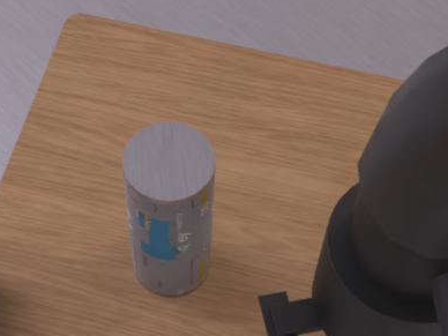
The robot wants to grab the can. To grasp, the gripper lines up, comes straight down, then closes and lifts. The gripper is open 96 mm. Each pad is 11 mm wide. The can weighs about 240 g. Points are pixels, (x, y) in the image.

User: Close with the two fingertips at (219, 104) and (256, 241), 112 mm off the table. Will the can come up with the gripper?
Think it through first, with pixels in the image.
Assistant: Way in: clear.
Between the pads: nothing. They close 8 mm to the side of it.
Answer: No.
